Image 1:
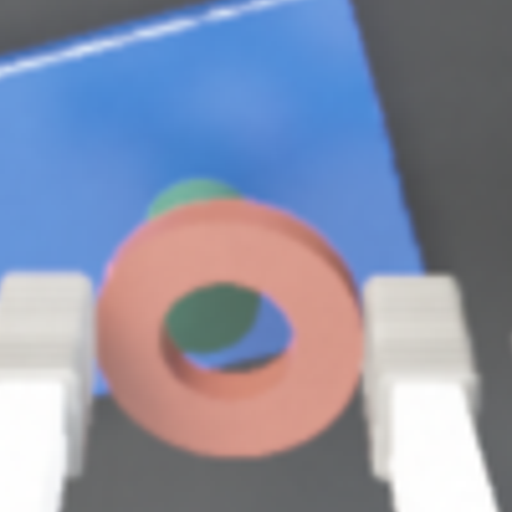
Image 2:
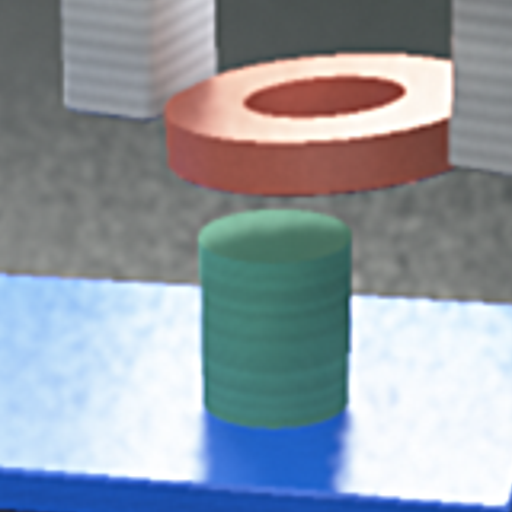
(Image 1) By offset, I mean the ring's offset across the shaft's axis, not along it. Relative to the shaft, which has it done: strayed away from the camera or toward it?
toward
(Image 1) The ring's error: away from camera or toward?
Toward the camera.
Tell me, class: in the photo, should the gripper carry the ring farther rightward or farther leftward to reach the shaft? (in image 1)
It should carry it farther leftward.
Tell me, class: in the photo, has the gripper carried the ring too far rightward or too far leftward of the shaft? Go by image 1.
It has carried it too far rightward.
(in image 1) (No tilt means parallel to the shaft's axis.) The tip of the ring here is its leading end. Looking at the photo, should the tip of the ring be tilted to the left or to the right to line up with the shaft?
To the left.
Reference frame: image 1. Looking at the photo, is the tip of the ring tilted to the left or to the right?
To the right.
